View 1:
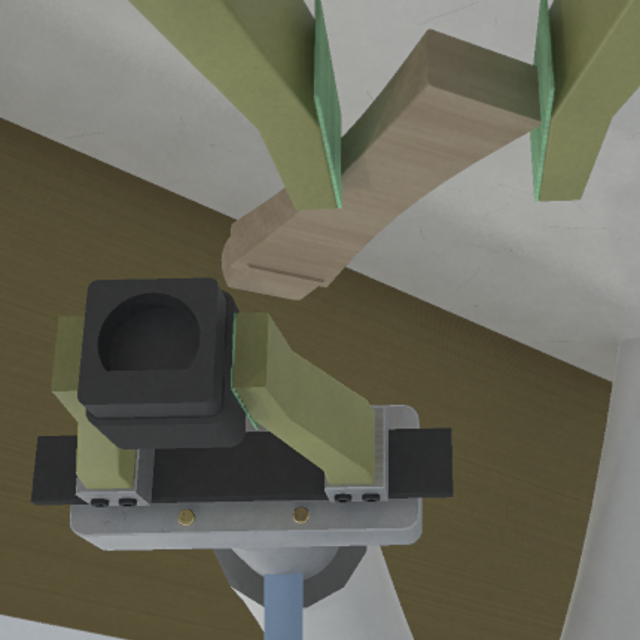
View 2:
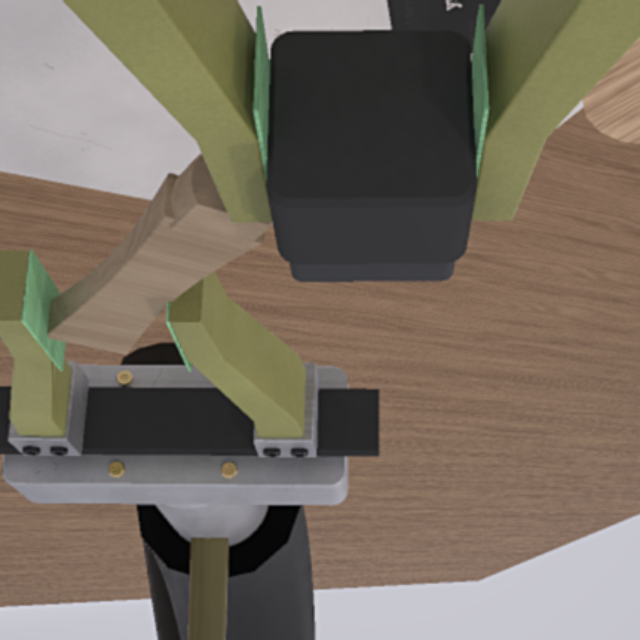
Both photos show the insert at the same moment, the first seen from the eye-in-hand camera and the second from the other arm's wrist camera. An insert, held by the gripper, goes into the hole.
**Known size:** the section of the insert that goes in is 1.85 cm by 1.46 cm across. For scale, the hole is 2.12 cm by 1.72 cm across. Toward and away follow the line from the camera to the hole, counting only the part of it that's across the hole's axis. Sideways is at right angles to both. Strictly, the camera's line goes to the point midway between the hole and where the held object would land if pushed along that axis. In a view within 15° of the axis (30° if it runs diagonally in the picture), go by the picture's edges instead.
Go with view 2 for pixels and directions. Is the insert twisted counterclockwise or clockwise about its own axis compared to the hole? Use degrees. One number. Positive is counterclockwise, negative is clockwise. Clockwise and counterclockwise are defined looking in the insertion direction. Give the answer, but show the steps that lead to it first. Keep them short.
Across its leading end, its midline runs from (191, 177) to (277, 203)
Matched to the hole, that would run from (191, 178) to (277, 202)
So it's rolled about 1° counterclockwise
=> +1
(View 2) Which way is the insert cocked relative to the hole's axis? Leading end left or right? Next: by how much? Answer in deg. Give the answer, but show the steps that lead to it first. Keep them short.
Leading end at (235, 190)
50 mm back along its center line: (133, 285)
If it were straight, that would be at (261, 298)
The difference has a component of 122.1 px left
At about 4.51 px/mm, that's 122.1 / 4.51 = 27.1 mm
Its back end leans asin(27.1 / 50) = 33° that way, so its leading end points right
=> 33° right
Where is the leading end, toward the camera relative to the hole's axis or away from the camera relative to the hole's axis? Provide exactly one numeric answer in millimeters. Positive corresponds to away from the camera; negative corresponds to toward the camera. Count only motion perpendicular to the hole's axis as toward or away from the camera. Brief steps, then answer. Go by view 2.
View 2: leading end at (235, 190), hole at (371, 208)
View 1: leading end at (263, 270), hole at (148, 340)
Let g be the gap along the axis, d the offset away from view 2's camera, and s the offset to the right in view 2
s ≈ -23.6 mm
In view 2 it looks -3.5 mm out along the axis: 0.47 g - 0.88 d - 0.11 s = -3.5
In view 1 it looks -1.5 mm out along the axis: 0.43 g + 0.65 d + 0.63 s = -1.5
Solving: g = 11.4 mm, d = 13.0 mm
=> +13.0
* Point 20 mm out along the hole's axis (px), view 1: (121, 302)
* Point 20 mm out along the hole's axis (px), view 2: (372, 258)
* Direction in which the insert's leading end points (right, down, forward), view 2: [0.54, -0.30, -0.78]
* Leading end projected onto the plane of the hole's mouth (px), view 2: (228, 159)
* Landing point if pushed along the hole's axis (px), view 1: (272, 292)
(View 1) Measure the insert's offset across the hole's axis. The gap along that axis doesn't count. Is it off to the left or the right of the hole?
right
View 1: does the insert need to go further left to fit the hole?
yes
